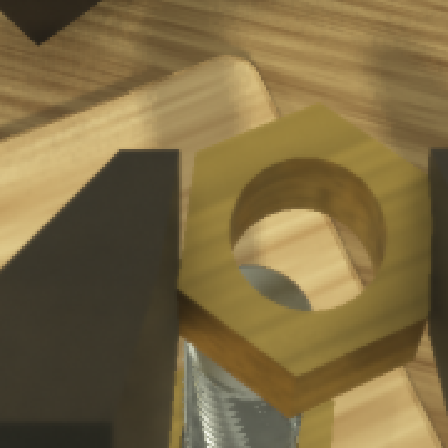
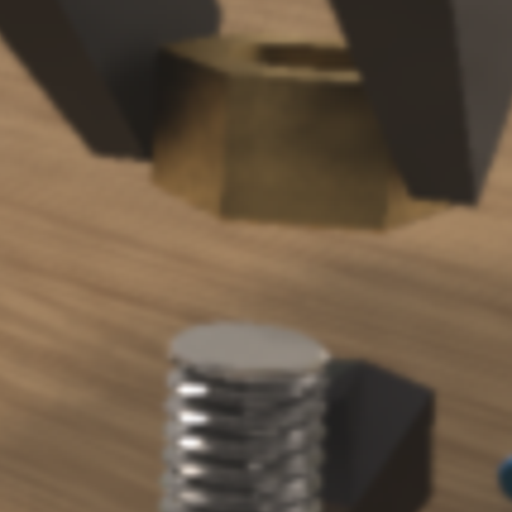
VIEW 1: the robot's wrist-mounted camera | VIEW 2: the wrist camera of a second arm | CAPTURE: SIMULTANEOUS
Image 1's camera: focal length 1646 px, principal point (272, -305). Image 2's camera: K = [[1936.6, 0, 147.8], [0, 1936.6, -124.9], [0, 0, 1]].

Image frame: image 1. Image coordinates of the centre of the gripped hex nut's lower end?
(300, 280)
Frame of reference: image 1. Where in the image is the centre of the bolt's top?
(251, 327)
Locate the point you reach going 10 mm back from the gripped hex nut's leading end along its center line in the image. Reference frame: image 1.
(308, 232)
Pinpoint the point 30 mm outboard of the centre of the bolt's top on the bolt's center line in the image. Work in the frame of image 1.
(266, 184)
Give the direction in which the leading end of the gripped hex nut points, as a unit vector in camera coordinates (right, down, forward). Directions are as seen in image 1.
[-0.05, 0.65, 0.76]
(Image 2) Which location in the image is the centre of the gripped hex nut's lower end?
(302, 196)
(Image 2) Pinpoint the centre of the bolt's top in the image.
(249, 345)
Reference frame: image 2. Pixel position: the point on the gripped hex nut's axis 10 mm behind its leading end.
(311, 59)
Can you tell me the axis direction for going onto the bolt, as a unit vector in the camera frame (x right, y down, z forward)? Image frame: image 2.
[-0.06, 1.00, 0.06]
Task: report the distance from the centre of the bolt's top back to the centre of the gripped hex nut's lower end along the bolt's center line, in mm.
11.7 mm
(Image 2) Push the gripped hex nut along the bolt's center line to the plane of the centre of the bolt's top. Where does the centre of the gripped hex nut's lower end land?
(292, 356)
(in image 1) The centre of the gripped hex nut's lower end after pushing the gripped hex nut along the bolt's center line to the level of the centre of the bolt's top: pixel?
(292, 330)
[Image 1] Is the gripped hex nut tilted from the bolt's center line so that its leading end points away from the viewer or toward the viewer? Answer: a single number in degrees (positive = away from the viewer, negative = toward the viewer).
0
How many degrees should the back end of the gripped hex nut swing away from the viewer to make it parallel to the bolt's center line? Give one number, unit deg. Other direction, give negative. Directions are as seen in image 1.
0
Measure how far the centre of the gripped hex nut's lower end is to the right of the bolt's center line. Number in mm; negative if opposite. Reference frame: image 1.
3.6
